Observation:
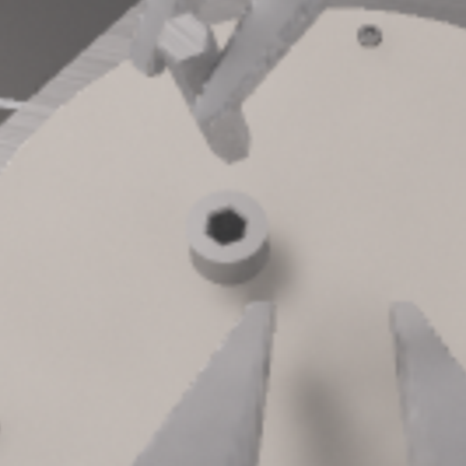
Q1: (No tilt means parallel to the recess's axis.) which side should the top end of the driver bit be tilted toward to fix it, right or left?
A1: right

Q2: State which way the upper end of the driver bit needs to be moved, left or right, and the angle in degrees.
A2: Right, 5.2 degrees

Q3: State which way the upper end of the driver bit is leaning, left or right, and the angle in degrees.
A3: Left, 5.2 degrees

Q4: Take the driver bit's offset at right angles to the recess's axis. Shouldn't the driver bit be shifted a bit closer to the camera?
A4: Yes

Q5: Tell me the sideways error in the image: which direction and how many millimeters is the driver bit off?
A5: Right, 2 mm

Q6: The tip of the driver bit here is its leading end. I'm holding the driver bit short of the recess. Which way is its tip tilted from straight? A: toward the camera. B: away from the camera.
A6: B

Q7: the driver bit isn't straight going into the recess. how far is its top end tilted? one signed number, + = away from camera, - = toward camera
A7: -17.5°

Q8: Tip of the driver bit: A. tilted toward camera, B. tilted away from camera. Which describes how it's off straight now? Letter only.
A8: B
